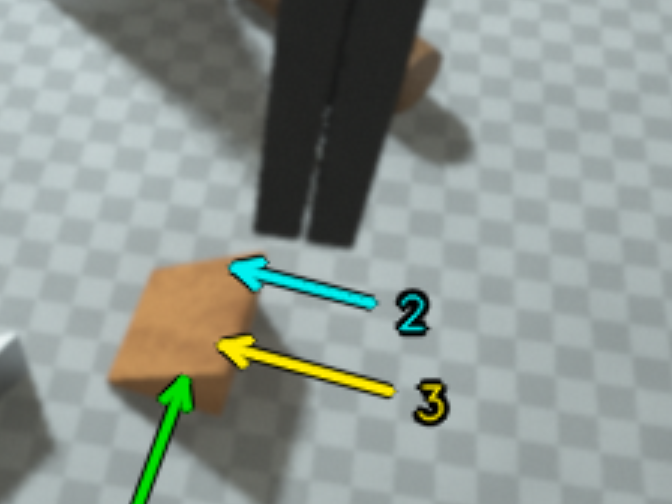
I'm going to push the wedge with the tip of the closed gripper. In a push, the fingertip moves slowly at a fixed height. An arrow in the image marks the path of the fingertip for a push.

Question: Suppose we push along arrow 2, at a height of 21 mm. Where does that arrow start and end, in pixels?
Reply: From [371, 302] to [235, 267]

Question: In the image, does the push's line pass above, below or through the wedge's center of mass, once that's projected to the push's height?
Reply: Above it

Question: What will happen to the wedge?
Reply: It slides, and turns counterclockwise by about 20° (seen from above).
